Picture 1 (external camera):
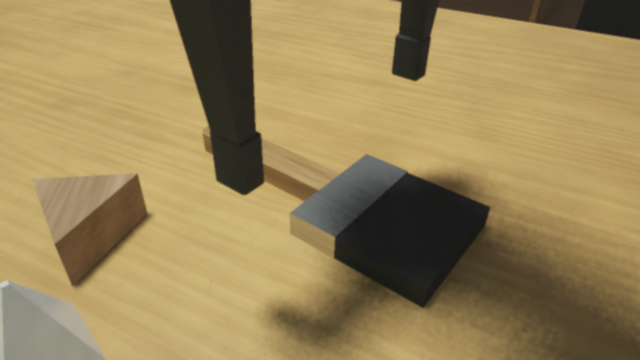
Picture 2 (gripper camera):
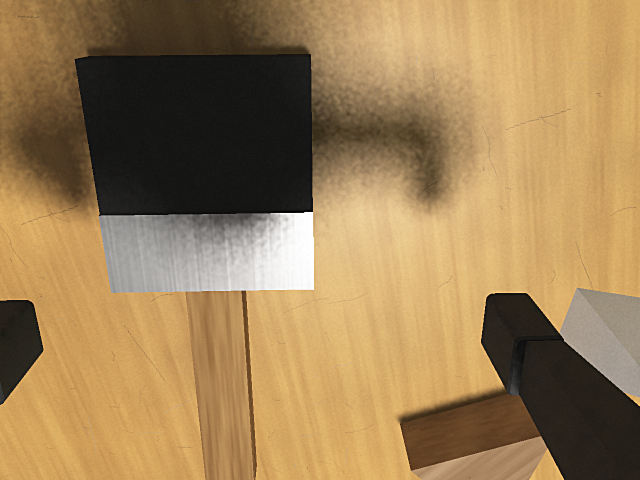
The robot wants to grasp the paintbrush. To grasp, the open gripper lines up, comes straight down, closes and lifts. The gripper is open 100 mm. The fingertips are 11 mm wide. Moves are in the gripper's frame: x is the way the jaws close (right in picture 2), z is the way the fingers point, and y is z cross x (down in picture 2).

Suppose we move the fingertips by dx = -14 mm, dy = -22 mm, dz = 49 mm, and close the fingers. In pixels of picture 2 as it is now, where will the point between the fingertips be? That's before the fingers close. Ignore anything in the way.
(223, 171)

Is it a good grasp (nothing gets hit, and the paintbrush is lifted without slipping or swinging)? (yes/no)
no

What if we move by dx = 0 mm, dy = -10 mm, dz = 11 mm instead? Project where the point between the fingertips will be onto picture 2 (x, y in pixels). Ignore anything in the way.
(264, 263)

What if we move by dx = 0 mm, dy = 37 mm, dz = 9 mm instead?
(271, 428)
